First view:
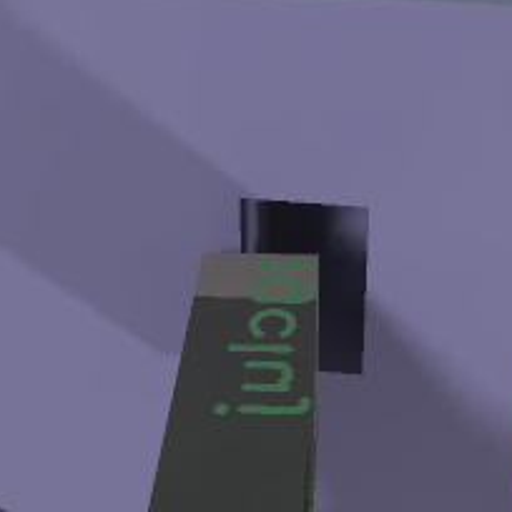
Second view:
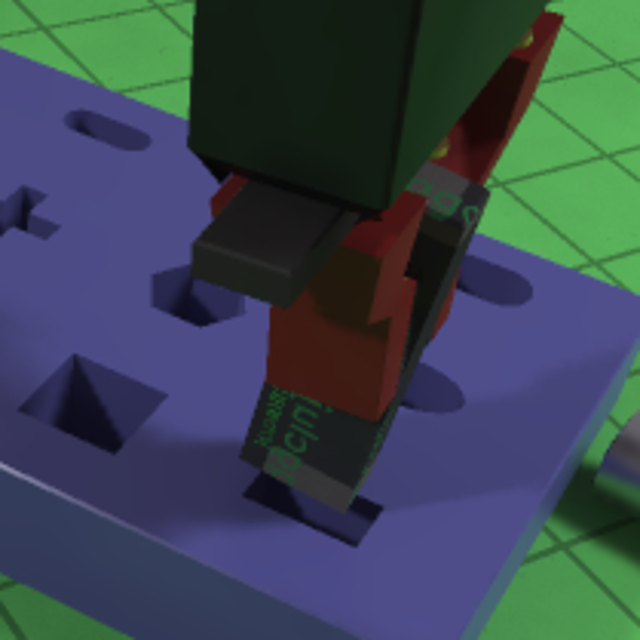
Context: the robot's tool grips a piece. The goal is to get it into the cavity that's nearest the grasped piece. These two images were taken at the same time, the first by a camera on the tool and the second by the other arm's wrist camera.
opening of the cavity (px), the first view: [303, 289]
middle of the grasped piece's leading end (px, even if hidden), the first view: [262, 336]
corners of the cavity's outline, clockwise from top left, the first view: [239, 197], [369, 207], [362, 374], [243, 364]
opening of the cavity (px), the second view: [313, 501]
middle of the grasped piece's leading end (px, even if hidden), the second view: [303, 469]
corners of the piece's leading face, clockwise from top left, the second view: [267, 428], [363, 478], [340, 512], [243, 460]
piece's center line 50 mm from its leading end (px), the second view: [381, 263]
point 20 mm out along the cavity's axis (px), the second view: [335, 418]
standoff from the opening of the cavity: 3 mm
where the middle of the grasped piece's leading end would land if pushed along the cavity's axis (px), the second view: [300, 479]
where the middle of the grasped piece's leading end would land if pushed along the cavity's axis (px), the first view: [266, 318]
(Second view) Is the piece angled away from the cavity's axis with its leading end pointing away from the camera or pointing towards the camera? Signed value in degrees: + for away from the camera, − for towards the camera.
5
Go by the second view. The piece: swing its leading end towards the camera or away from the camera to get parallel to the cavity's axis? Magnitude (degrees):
towards, 5 degrees
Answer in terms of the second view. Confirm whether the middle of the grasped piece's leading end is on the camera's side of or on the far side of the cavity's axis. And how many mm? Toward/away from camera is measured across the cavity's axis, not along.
far side, 5 mm
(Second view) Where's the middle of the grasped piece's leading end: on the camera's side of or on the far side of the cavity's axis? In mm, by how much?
far side, 5 mm
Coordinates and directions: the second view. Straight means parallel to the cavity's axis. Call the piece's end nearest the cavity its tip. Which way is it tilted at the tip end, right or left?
left
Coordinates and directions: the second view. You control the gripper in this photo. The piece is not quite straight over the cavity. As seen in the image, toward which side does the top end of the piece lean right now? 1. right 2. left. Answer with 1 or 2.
1
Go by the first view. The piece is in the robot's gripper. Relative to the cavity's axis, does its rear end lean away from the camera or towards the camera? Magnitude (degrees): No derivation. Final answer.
towards, 6 degrees
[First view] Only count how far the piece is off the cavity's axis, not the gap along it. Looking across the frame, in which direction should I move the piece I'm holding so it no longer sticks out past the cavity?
To the right.
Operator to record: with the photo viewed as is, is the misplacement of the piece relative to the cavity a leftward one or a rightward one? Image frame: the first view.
Leftward
